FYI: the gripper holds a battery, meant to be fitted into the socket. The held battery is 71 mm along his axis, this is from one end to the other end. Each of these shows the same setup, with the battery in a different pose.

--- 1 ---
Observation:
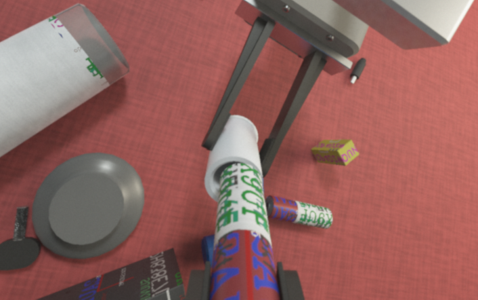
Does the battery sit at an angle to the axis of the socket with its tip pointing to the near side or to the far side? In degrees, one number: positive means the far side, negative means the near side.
0
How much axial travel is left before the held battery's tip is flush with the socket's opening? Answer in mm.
1.7 mm

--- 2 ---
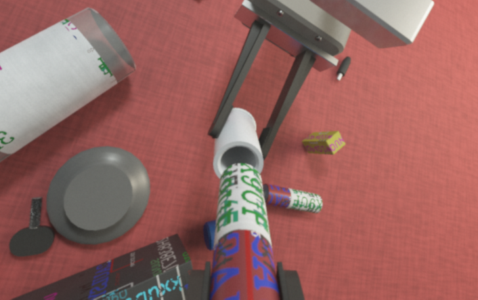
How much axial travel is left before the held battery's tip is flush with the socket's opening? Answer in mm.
23.4 mm

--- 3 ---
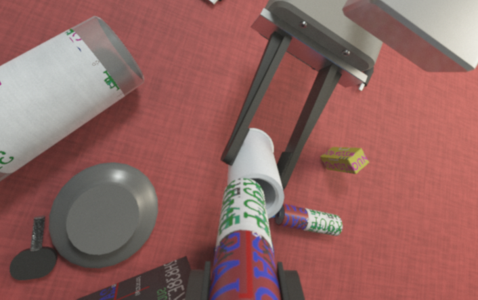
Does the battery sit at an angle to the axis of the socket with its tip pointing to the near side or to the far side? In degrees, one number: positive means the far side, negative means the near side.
+10
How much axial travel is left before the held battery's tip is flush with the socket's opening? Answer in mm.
2.2 mm

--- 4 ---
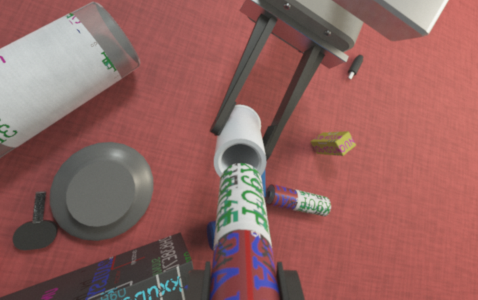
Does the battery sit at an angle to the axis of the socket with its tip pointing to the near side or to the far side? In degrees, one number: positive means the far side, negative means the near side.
0
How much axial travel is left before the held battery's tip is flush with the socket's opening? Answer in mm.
17.6 mm

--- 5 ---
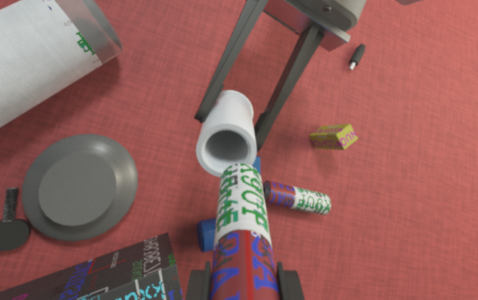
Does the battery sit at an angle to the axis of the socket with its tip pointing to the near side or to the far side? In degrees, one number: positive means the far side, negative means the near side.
0
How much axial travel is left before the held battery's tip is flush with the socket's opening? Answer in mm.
1.4 mm
